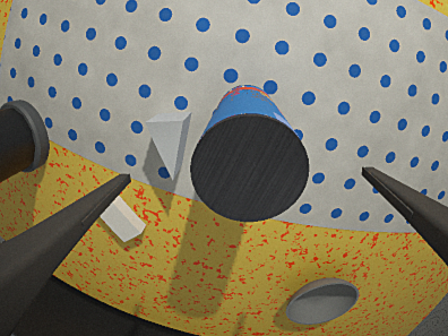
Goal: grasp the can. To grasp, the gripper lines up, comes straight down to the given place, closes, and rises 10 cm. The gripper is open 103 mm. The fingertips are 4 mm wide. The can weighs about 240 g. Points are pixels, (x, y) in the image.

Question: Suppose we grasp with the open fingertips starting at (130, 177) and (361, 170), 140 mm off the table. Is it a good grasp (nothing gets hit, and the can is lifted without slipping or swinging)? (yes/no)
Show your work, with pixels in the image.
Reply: Way in: clear.
Between the pads: nothing. They close 6 mm short of it.
Answer: no
